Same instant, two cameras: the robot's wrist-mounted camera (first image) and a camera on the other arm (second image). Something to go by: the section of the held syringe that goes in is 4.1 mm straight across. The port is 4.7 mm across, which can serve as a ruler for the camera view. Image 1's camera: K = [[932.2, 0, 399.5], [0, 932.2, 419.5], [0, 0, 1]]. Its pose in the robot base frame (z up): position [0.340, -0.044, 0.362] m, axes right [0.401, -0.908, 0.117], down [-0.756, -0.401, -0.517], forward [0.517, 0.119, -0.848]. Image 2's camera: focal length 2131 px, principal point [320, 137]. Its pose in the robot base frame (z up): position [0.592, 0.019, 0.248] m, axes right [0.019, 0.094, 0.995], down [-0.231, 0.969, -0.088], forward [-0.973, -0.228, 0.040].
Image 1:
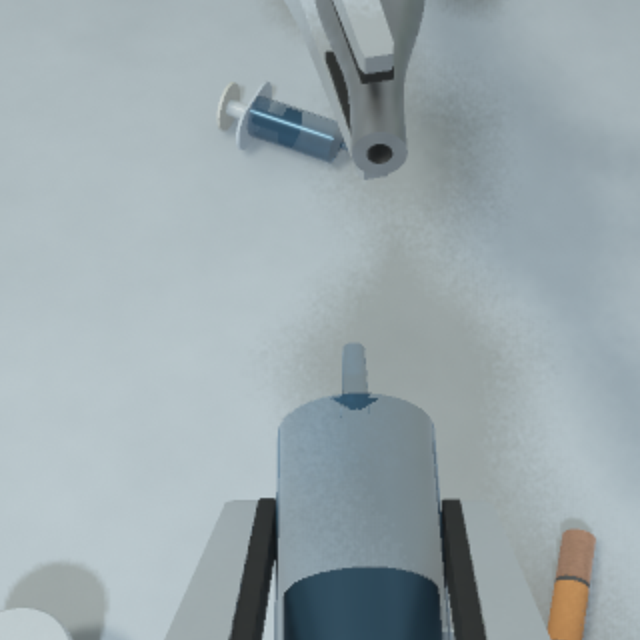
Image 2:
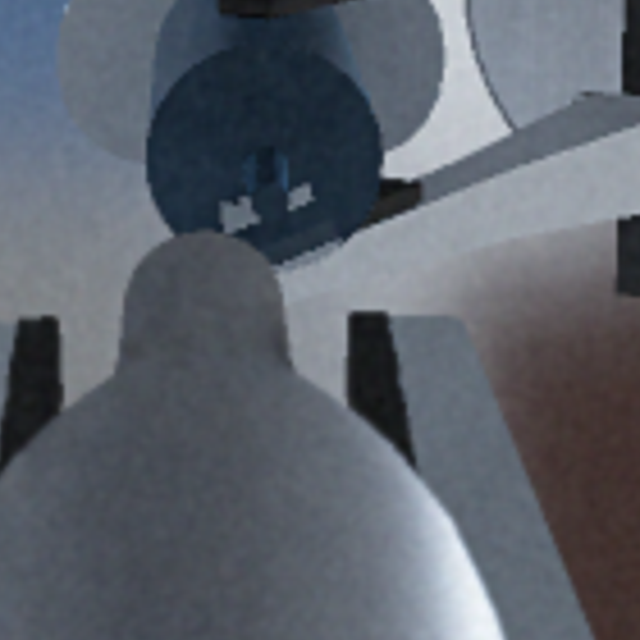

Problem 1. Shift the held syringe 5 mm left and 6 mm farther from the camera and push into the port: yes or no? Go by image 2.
No. That move goes the wrong way. Move the held syringe 5 mm left and 6 mm closer to the camera. Then guide it straight in.
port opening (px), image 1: [379, 154]
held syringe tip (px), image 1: [353, 349]
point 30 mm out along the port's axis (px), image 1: [387, 285]
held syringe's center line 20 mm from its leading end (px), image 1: [357, 469]
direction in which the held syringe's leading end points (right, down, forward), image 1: [-0.05, -0.85, 0.52]
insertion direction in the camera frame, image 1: [-0.05, -0.85, 0.52]
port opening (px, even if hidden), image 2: [204, 308]
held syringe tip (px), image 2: [270, 202]
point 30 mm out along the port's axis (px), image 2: [202, 186]
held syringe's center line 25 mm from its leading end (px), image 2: [261, 134]
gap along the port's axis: 47 mm
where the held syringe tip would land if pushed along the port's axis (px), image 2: [294, 395]
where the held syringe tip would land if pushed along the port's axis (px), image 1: [346, 129]
